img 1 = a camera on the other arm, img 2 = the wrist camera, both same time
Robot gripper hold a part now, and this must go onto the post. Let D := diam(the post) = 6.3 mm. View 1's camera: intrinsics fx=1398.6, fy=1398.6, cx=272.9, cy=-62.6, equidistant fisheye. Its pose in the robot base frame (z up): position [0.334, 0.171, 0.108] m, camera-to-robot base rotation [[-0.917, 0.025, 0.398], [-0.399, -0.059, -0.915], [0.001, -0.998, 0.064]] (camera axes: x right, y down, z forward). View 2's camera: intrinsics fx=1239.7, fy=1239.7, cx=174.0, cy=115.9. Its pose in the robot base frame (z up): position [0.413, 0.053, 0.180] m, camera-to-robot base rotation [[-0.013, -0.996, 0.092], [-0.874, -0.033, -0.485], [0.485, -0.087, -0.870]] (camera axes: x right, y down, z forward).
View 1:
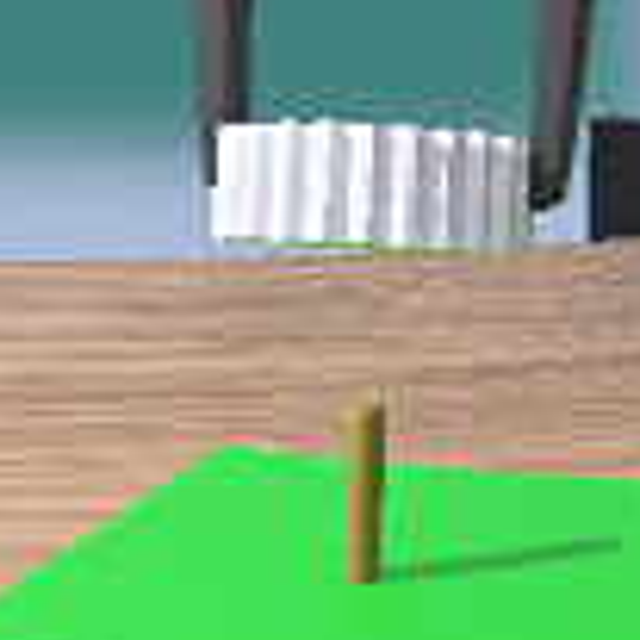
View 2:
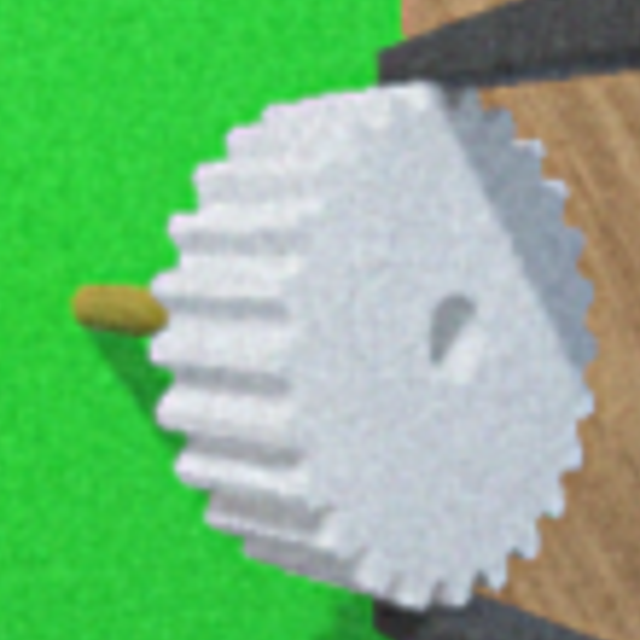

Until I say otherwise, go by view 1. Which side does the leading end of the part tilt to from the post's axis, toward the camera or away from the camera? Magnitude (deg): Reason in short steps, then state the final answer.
If it were straight, the part would be seen about 81° from end-on
It's seen about 92° from end-on
Its tail end leans 92 - 81 = 11° away from the camera, so its leading end points toward the camera
=> Toward, 11°

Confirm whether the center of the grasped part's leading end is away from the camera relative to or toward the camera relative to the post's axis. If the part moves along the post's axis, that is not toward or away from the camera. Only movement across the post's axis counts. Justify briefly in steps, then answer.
View 1: leading end at (372, 248), post at (364, 404)
View 2: leading end at (330, 330), post at (194, 317)
Let g be the gap along the axis, d the offset away from view 1's camera, and s the offset to the right in view 1
s ≈ 1.0 mm
In view 1 it looks 23.3 mm out along the axis: 0.96 g + 0.27 d = 23.3
In view 2 it looks 14.0 mm out along the axis: 0.5 g + 0.77 d + 0.4 s = 14.0
Solving: g = 23.6 mm, d = 2.3 mm
=> Away

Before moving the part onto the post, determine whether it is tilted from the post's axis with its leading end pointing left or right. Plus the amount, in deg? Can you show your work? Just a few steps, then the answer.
Leading end at (372, 248)
10 mm back along its center line: (376, 181)
If it were straight, that would be at (372, 181)
The difference has a component of 3.8 px right
At about 6.76 px/mm, that's 3.8 / 6.76 = 0.6 mm
Its tail end leans asin(0.6 / 10) = 3° that way, so its leading end points left
=> Left, 3°

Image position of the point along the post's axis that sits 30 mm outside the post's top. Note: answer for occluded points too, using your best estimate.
(365, 206)

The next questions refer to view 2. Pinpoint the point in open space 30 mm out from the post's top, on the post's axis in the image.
(349, 334)

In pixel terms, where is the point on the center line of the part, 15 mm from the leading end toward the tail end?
(449, 337)

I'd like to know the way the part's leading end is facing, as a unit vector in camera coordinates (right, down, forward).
[-0.64, 0.09, 0.76]

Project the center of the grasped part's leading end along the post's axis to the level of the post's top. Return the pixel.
(213, 317)

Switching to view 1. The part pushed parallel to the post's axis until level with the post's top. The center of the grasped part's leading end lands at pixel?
(370, 400)
